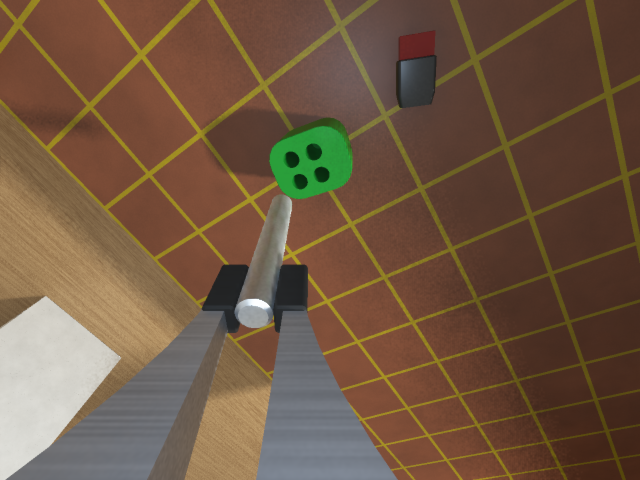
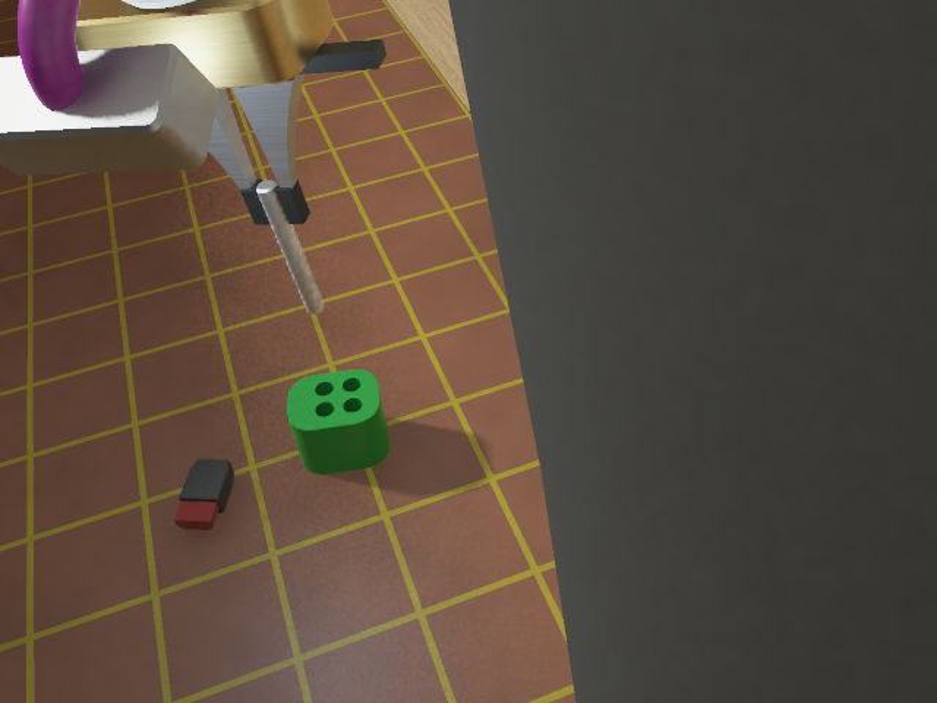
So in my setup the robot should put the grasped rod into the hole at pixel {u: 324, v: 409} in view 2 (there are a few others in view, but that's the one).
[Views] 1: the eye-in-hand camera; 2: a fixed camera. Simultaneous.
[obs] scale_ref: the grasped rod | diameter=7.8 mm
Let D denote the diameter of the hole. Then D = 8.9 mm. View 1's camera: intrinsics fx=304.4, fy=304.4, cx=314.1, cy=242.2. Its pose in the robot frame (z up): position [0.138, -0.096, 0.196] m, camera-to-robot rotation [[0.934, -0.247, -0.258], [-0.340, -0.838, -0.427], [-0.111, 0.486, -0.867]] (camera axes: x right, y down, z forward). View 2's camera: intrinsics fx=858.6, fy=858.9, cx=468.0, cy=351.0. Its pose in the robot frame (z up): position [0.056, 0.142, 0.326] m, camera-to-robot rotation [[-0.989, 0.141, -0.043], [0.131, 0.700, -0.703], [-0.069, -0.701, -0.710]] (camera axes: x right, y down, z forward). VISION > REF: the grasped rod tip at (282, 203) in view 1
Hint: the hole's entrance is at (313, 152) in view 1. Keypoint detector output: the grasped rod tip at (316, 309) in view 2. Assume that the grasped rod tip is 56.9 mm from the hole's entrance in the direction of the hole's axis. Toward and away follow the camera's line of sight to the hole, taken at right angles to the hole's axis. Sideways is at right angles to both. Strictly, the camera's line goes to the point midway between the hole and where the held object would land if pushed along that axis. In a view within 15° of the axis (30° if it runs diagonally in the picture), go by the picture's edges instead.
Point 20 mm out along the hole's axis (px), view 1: (308, 161)
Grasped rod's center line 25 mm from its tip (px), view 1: (274, 233)
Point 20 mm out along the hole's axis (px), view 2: (316, 379)
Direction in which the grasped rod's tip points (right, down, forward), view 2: [0.18, 0.70, 0.69]
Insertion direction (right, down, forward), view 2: [0.07, 0.70, 0.71]
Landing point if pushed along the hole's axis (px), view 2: (340, 400)
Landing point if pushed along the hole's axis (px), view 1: (303, 163)
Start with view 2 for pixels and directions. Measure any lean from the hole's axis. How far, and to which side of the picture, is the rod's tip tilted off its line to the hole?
6° to the right
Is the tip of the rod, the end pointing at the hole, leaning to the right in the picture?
Yes
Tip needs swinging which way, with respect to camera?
Away from the camera.
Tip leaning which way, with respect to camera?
Toward the camera.
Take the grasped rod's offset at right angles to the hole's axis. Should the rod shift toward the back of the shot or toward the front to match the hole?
Toward the front
